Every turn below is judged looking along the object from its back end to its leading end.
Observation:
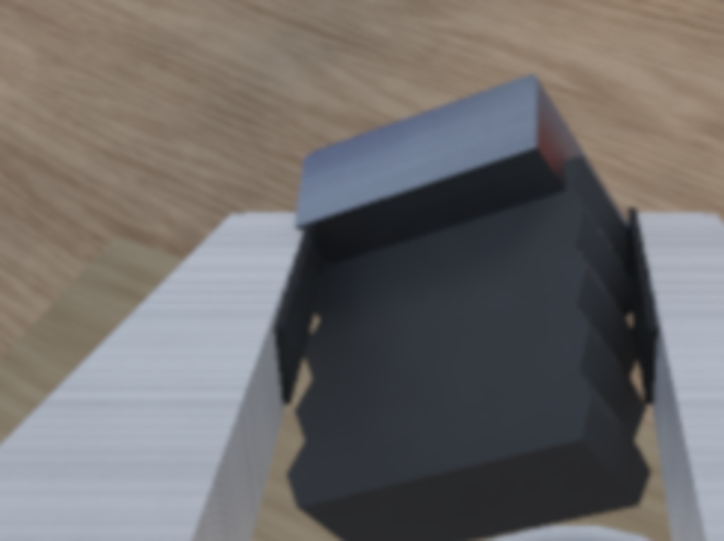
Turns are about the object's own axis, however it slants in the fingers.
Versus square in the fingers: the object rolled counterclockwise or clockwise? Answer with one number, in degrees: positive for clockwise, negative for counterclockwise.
-25.7
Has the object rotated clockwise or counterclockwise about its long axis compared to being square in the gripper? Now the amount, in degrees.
25.7 degrees counterclockwise
